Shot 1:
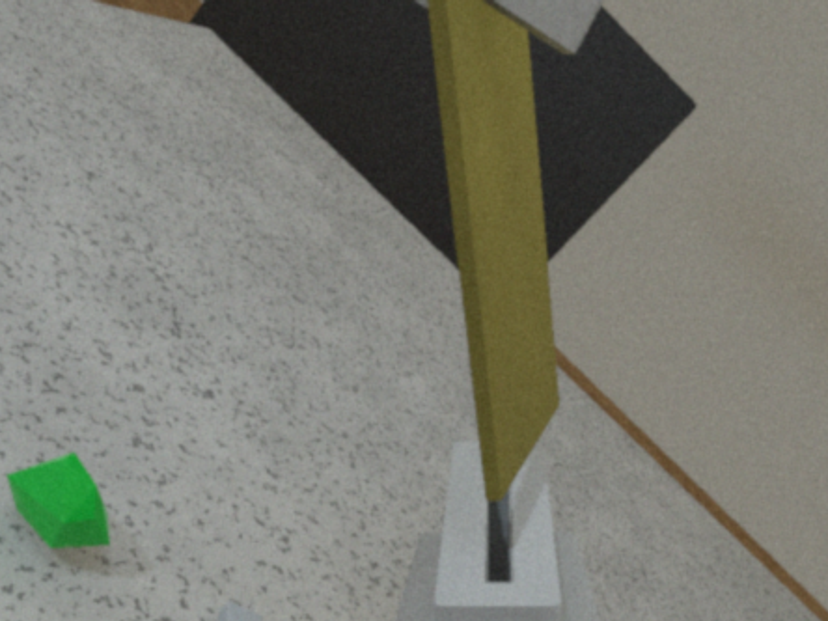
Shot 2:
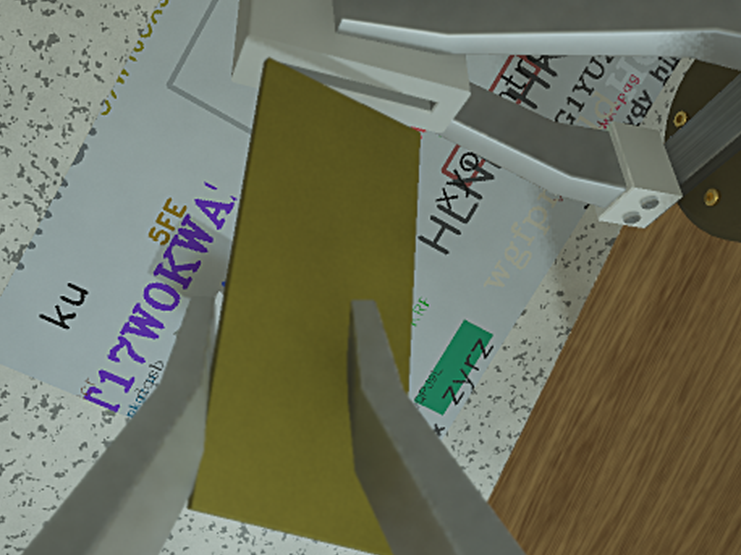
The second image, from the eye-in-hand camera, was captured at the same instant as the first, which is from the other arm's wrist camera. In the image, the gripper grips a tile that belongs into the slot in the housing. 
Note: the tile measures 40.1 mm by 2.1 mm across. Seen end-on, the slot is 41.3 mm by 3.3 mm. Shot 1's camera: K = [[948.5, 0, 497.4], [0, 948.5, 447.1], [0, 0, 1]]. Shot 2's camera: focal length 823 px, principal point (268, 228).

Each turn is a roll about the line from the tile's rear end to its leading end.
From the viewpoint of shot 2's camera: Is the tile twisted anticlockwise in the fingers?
no

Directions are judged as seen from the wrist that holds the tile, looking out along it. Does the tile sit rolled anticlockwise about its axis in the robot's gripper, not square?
no

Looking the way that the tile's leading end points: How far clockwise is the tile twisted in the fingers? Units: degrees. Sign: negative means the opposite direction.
30.5
